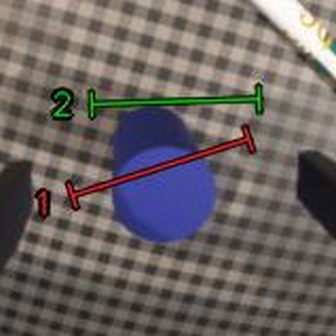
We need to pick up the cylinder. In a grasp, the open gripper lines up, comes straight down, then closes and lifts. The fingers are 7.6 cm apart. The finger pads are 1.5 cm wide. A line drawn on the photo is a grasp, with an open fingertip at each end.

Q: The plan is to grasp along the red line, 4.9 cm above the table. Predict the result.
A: It's held firmly, and lifts cleanly.
